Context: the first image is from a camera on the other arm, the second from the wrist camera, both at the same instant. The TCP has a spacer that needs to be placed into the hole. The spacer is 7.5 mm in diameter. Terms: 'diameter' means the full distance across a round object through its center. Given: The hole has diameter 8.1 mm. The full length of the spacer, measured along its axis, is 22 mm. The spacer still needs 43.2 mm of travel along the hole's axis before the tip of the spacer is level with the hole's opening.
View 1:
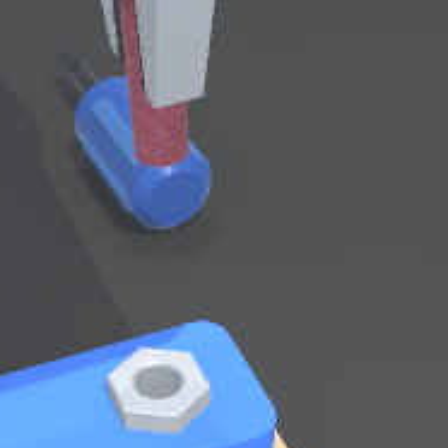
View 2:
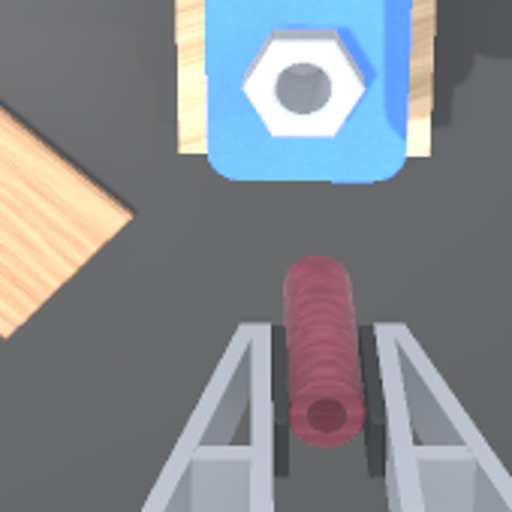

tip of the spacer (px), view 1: [161, 151]
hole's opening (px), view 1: [158, 379]
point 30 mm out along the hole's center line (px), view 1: [152, 235]
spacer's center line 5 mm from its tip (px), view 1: [159, 119]
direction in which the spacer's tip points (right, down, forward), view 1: [0.06, 0.65, 0.76]
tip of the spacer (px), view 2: [316, 285]
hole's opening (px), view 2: [303, 90]
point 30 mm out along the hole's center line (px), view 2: [307, 204]
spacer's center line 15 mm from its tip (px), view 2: [323, 369]
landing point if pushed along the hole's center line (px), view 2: [309, 104]
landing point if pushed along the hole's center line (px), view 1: [168, 372]

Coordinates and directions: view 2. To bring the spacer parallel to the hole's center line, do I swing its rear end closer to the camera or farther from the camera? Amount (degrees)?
2° farther

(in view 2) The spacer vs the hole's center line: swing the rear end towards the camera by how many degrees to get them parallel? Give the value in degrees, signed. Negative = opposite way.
-2

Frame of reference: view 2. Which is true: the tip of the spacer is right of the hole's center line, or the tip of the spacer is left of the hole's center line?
right

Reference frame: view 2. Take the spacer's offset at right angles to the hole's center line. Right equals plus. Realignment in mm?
-1 mm

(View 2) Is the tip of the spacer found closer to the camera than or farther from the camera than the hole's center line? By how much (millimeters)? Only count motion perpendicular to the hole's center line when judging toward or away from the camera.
2 mm farther

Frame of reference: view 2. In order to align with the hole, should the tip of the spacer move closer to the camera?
yes
